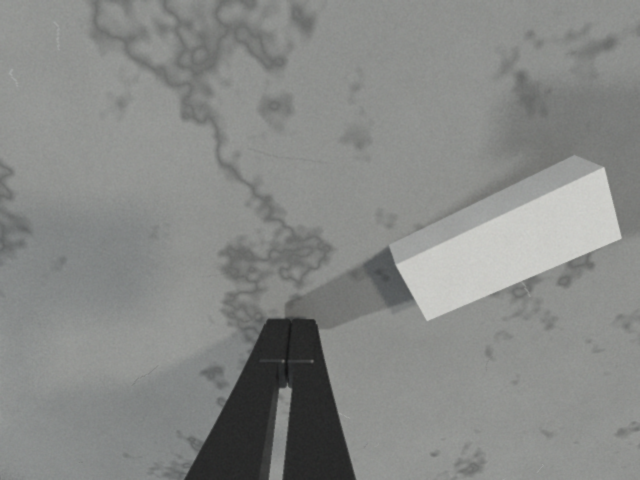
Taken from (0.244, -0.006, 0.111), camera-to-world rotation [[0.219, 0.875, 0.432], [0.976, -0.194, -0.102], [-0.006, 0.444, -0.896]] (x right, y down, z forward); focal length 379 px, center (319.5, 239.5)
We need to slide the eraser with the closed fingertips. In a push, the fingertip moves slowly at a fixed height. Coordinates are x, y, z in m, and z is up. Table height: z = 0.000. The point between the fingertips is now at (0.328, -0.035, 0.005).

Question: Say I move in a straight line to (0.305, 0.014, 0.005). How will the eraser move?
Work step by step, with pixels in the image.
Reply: The push goes from (291, 331) to (424, 246).
In the image, it goes mostly right.
The center of mass is at (497, 241).
The push's line passes above the center of mass.
Pushing right, above the center of mass, turns it clockwise.
Answer: It slides, and turns clockwise by about 10° (seen from above).
